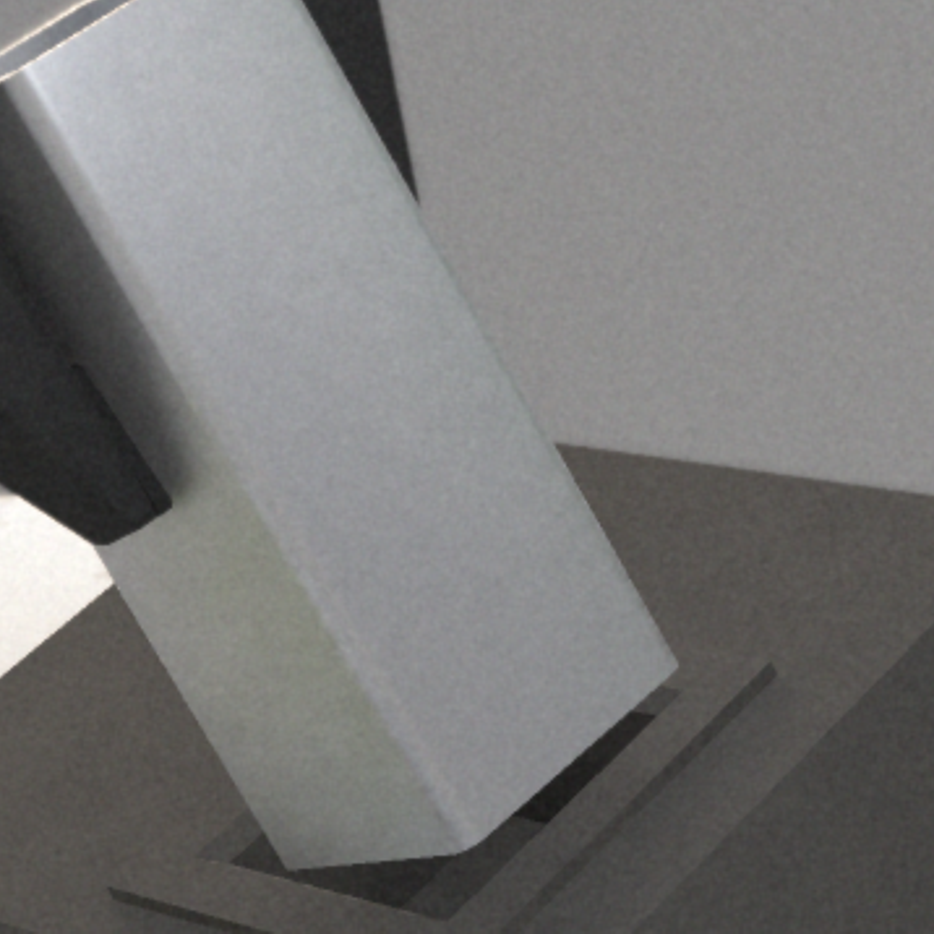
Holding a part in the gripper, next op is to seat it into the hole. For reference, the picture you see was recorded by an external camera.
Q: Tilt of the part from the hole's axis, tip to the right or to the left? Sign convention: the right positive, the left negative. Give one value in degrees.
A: 6

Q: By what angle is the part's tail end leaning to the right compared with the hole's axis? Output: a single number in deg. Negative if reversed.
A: -6

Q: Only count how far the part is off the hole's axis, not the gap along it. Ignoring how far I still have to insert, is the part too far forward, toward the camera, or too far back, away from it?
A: It's too far forward.

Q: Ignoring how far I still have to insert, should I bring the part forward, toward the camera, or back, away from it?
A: I should bring it back.

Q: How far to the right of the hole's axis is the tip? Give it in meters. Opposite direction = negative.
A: 0.0040

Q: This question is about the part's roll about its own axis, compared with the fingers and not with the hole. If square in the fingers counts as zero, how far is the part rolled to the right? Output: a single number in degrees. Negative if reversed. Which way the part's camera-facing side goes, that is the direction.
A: 0

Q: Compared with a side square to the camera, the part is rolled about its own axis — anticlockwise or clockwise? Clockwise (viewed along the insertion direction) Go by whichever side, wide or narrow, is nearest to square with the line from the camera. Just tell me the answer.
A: Anticlockwise

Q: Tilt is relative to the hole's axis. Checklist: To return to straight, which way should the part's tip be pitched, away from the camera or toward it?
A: The tip should be pitched 15° away from the camera.
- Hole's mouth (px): (437, 774)
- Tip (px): (481, 766)
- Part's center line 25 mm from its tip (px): (344, 532)
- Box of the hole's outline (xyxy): [220, 655, 655, 905]
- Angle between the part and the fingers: 7°
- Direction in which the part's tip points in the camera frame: [0.47, 0.86, 0.21]
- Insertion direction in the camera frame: [0.32, 0.84, 0.44]
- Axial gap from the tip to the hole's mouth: 0.0080 m
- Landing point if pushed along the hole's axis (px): (511, 835)
